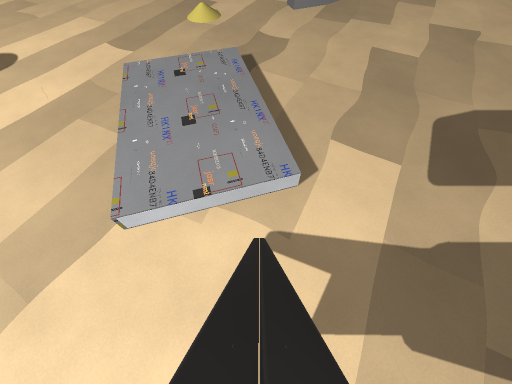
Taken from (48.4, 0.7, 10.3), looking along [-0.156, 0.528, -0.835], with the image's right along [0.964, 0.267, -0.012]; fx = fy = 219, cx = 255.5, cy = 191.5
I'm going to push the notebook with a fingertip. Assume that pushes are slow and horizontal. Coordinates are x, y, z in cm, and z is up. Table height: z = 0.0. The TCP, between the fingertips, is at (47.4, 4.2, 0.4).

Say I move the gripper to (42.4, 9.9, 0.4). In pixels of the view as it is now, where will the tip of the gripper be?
(206, 139)

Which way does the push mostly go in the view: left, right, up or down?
up

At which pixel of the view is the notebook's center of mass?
(195, 113)

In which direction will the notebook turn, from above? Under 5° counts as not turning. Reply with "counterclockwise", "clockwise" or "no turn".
no turn
